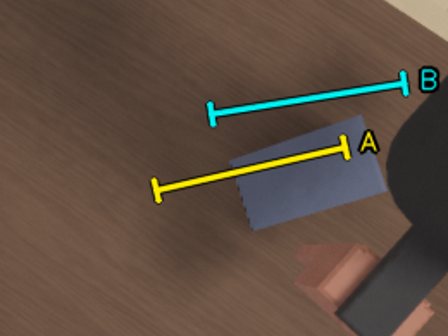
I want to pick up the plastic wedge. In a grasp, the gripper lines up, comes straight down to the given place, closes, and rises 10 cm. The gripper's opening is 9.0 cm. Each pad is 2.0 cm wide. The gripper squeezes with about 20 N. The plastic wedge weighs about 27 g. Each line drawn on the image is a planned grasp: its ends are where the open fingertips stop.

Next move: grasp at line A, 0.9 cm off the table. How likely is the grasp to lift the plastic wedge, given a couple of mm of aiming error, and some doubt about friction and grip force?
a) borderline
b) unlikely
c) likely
b
